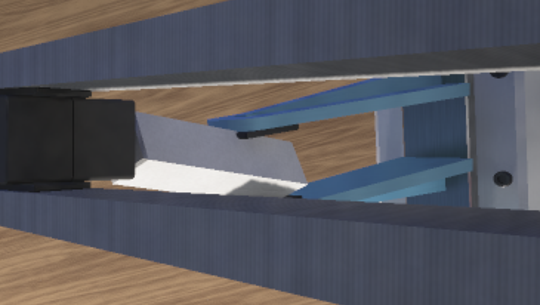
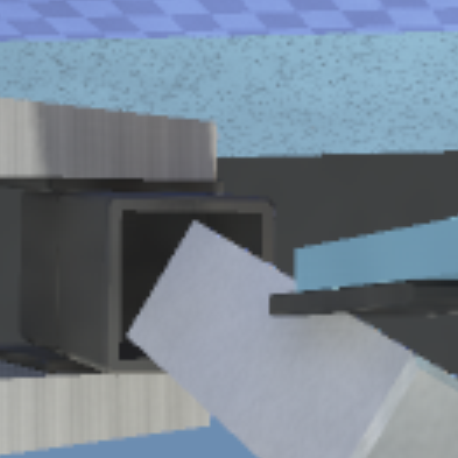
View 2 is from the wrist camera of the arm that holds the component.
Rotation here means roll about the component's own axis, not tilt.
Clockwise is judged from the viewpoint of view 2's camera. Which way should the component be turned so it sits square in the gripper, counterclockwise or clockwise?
counterclockwise
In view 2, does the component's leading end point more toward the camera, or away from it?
away
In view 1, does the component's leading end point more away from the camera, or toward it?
toward
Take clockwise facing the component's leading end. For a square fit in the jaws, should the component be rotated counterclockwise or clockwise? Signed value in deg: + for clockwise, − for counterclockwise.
29
